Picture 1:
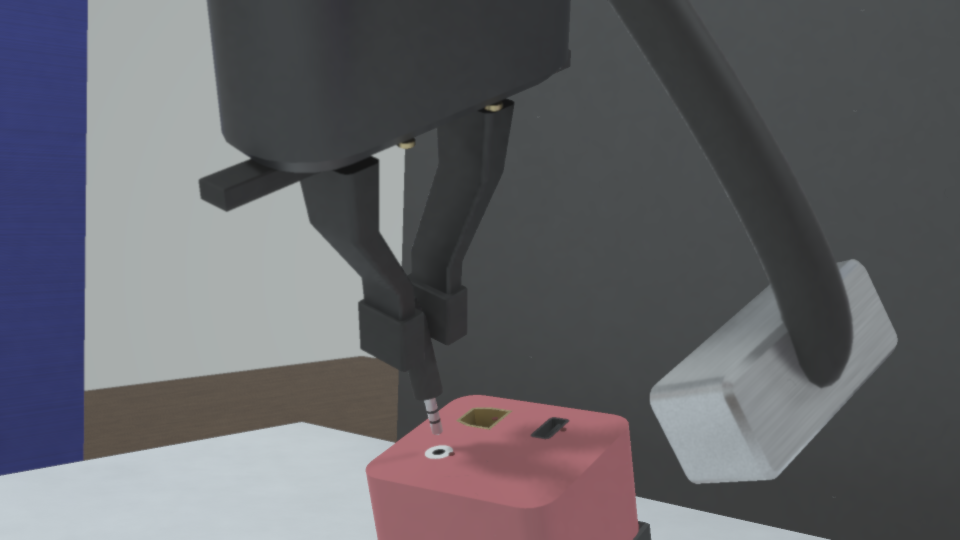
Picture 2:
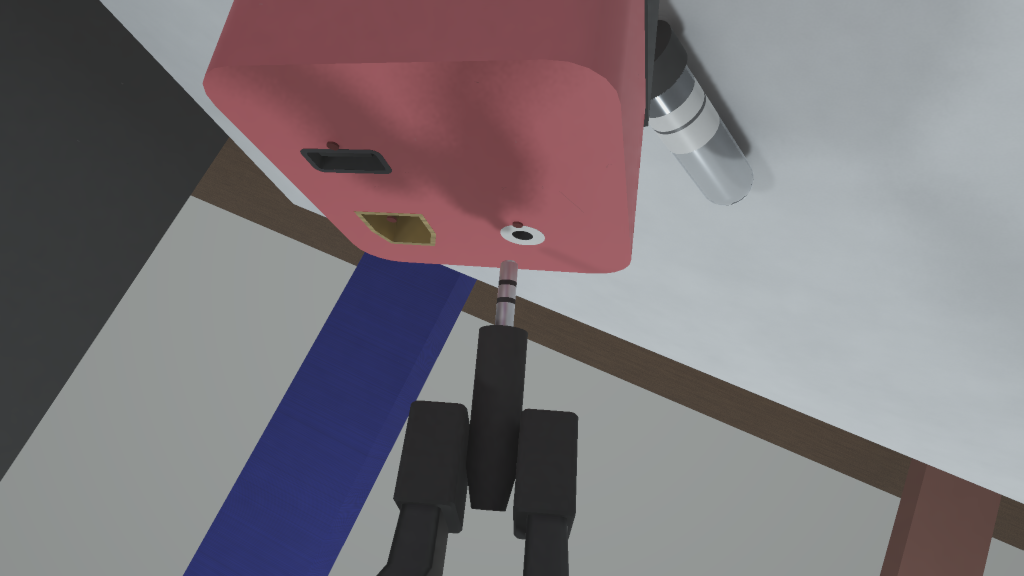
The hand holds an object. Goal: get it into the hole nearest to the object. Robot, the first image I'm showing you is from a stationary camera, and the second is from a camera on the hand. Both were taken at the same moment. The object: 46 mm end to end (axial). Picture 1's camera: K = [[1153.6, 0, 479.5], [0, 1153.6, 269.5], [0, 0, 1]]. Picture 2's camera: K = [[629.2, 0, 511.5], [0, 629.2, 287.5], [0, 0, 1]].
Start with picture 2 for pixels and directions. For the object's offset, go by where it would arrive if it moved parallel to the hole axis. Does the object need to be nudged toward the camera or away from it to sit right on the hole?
Toward it
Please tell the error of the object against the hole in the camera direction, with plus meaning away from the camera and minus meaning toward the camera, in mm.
+1.2 mm
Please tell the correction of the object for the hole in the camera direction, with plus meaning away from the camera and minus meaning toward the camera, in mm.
-1.2 mm
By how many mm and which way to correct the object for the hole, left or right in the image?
1.7 mm right
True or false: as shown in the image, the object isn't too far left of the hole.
False
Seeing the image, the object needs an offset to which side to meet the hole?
The right
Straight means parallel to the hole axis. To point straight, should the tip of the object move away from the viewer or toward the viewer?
away
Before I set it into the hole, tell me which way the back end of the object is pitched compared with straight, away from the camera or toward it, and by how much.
Away from the camera by 2°
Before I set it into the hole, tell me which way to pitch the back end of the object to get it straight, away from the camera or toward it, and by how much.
Toward the camera by 2°
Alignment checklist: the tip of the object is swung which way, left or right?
left
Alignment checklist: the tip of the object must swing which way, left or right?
right
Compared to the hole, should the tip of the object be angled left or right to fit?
Right.
